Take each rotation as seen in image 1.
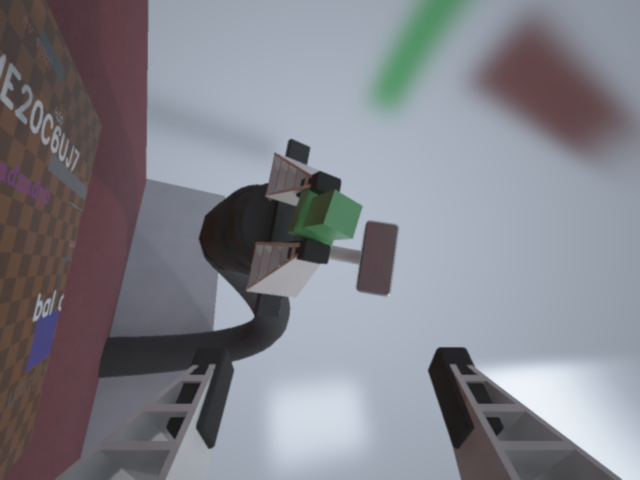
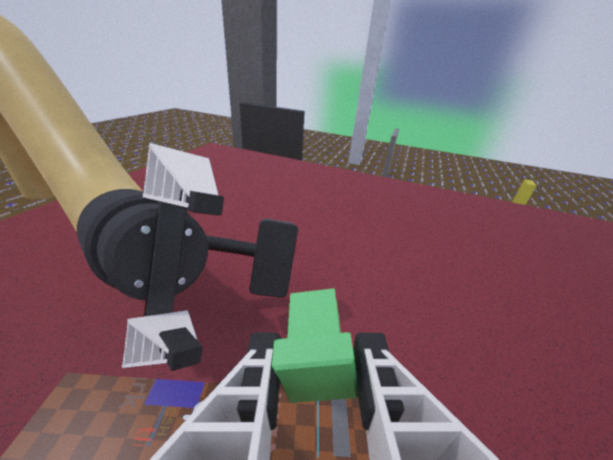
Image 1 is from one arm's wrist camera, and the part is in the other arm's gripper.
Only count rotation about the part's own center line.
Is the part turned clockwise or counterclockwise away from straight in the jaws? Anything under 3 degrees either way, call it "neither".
Clockwise
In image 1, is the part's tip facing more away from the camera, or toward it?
Toward
